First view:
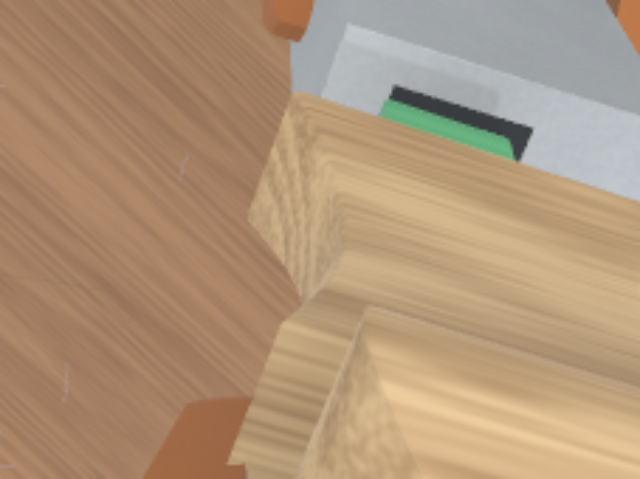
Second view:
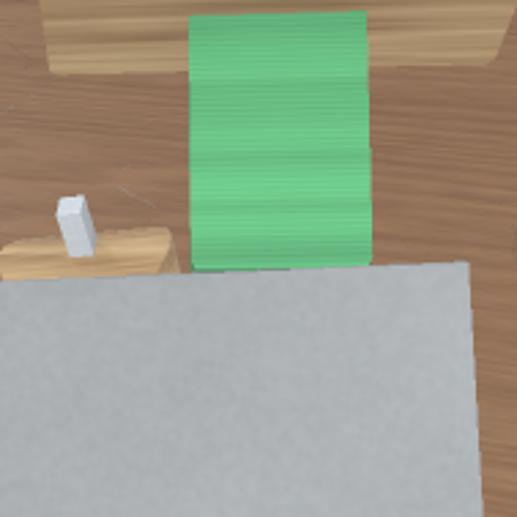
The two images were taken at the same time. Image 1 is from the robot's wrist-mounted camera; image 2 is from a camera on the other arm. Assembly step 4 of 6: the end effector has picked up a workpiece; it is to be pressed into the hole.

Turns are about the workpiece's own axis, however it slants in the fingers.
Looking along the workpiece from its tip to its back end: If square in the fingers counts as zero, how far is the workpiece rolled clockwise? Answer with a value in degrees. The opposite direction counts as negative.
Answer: -24.0

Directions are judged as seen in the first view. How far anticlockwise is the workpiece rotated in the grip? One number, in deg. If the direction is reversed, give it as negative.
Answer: -24.0

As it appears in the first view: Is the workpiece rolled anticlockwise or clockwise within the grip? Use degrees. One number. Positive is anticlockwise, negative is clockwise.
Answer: -24.0

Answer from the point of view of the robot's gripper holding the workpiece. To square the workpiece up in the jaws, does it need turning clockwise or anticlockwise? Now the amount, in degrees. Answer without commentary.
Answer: 24.0° anticlockwise
